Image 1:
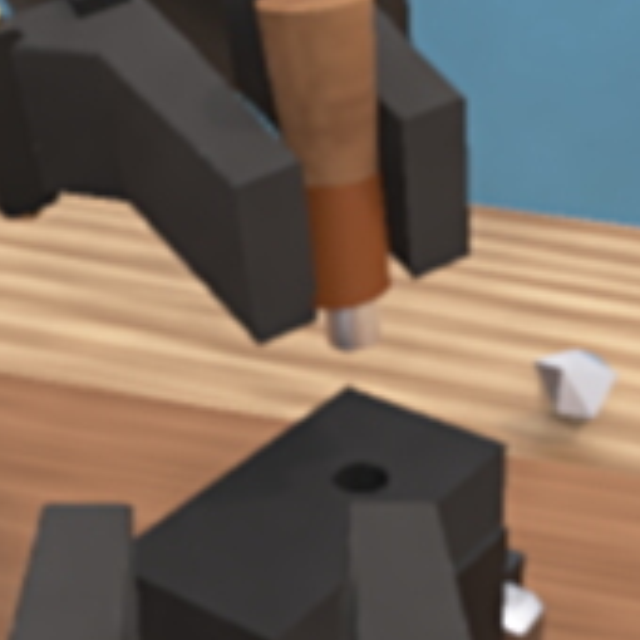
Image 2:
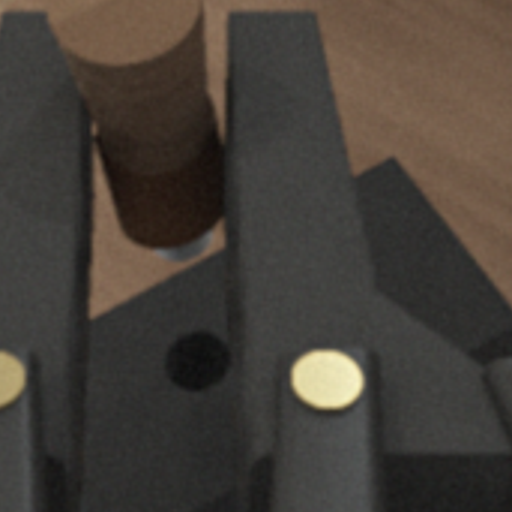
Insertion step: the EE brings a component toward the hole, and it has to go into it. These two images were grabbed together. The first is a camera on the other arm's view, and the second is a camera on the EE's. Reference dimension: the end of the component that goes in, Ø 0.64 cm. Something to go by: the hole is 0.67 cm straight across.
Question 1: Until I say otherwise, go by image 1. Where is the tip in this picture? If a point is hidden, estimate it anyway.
(354, 340)
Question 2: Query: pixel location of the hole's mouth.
(360, 477)
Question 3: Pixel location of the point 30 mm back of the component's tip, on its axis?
(324, 91)
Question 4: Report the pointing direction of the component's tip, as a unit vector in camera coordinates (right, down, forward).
[0.13, 0.92, 0.37]
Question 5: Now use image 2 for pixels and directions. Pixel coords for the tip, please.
(181, 232)
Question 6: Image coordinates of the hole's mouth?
(197, 360)
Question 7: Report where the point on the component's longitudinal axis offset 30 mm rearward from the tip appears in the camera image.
(141, 67)
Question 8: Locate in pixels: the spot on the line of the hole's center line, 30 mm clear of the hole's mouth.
(147, 190)
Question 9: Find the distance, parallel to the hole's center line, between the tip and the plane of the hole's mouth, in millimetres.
20.5 mm
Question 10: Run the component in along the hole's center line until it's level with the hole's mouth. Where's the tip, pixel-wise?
(212, 344)
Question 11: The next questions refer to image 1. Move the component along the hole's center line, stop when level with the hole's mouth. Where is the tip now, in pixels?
(354, 487)
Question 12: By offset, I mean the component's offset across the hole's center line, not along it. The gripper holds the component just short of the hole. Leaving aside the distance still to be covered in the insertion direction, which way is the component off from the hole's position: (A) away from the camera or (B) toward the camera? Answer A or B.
B
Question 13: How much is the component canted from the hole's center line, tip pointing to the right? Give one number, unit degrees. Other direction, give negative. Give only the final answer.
6
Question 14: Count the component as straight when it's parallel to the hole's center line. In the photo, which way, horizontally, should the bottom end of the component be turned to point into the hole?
Left
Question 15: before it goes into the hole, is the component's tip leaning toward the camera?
yes
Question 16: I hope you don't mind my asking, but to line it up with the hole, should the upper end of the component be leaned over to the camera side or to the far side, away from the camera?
Camera side
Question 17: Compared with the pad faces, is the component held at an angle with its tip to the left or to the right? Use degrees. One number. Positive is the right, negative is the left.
-7
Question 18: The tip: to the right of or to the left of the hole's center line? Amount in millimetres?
left, 0.7 mm
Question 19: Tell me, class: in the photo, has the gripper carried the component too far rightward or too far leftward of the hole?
It has carried it too far leftward.
